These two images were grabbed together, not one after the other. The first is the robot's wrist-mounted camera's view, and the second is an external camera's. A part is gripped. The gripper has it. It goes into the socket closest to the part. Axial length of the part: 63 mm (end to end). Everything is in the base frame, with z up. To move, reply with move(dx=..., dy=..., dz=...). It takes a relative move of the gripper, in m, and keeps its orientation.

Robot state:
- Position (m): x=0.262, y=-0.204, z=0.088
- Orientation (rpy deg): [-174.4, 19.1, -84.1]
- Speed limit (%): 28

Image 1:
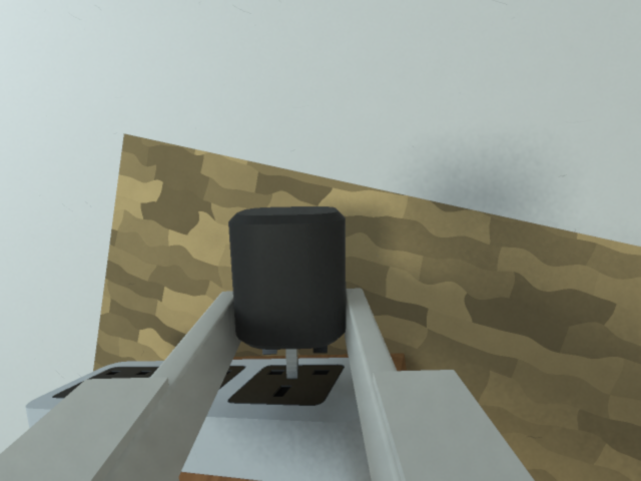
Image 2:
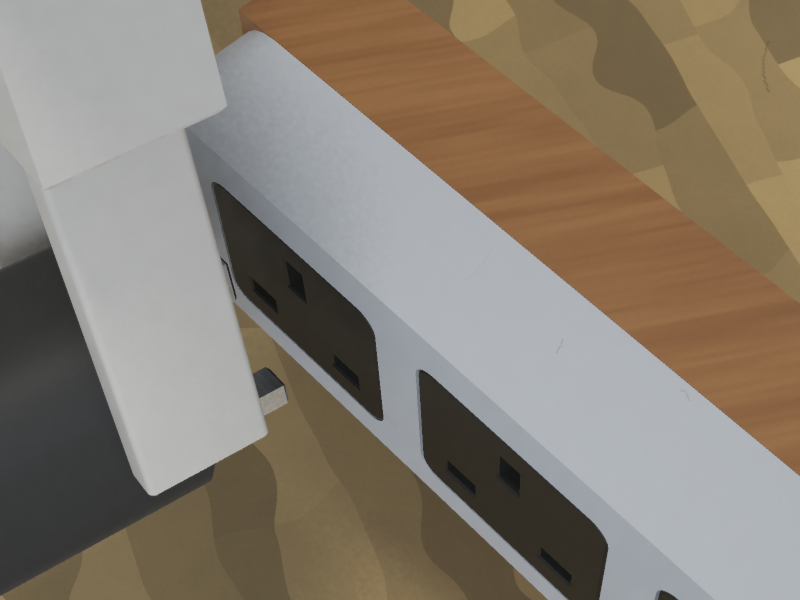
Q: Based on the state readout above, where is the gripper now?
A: x=0.262, y=-0.204, z=0.088
